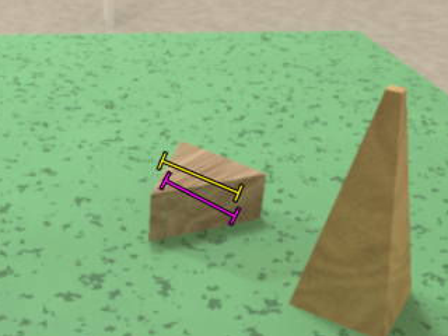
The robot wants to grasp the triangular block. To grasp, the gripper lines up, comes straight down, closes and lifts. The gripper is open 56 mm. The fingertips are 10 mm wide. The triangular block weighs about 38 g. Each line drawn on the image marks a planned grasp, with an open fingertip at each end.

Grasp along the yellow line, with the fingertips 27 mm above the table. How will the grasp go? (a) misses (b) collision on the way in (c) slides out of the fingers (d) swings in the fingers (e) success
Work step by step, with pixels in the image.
Open fingertips: [162, 160] and [238, 193]
Way in: clear.
The fingers overlap it by 3 mm from their tips.
Width at the pads: 42 mm
Once gripped, the pads press on it about 25° from head-on.
Weight: about 38 g
Center of mass: [197, 190], 3 mm horizontally from the middle of where it's gripped
The pads can hold that.
Answer: e
